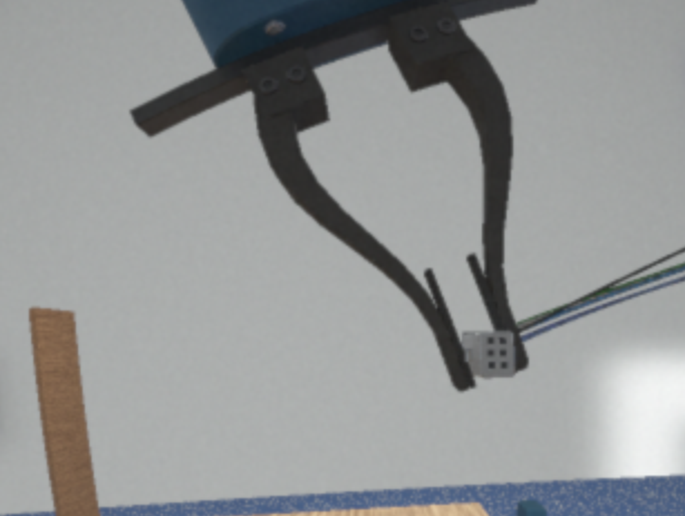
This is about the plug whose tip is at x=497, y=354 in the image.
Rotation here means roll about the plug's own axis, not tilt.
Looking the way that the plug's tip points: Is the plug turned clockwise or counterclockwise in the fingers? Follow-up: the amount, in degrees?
17 deg counterclockwise

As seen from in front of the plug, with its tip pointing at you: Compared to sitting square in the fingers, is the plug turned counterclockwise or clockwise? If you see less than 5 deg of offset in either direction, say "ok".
Clockwise

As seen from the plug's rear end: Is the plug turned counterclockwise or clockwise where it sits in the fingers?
Counterclockwise

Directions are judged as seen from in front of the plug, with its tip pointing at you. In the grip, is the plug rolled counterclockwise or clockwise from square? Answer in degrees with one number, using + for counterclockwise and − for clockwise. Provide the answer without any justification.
-17
